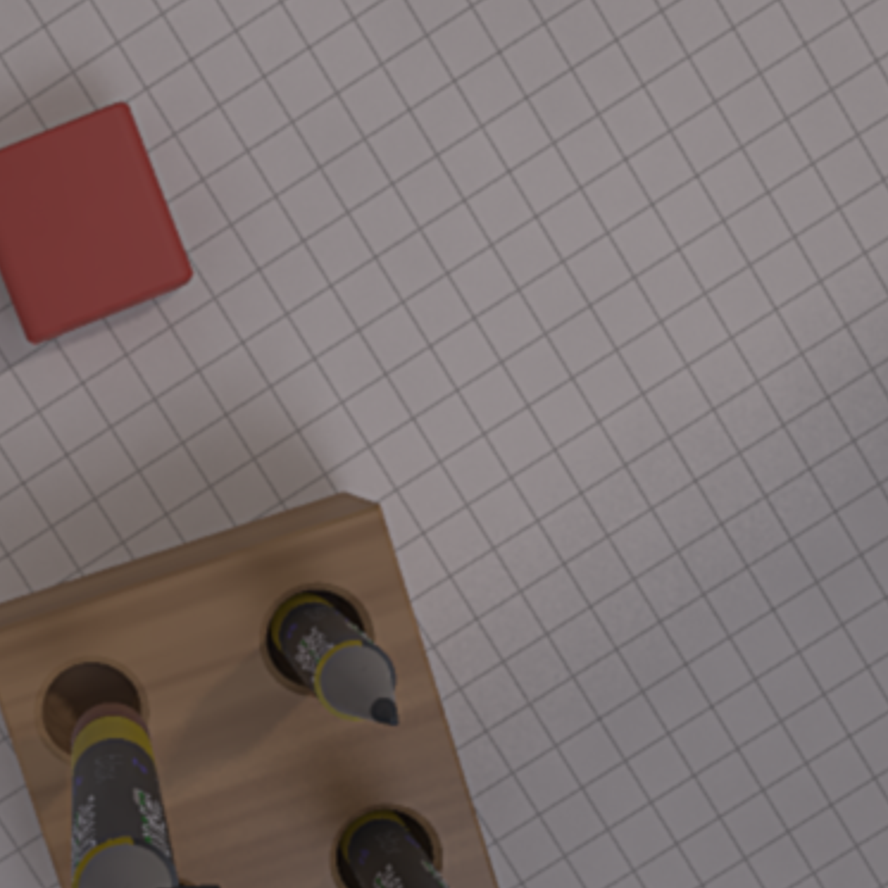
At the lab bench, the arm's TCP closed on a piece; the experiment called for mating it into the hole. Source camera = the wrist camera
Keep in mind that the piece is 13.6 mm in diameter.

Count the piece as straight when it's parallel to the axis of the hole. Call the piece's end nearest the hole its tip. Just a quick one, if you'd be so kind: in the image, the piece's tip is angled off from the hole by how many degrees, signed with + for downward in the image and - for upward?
-2.5°
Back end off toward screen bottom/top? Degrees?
Toward screen bottom, 2.5°
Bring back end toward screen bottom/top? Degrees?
Toward screen top, 2.5°
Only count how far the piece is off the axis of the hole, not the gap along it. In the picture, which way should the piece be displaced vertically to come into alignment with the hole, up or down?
Down
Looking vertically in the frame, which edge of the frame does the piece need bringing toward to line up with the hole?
The bottom edge
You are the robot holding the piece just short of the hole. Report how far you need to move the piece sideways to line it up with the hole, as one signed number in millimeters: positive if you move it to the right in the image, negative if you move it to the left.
-3.4 mm
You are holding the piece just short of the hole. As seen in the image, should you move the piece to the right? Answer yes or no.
No
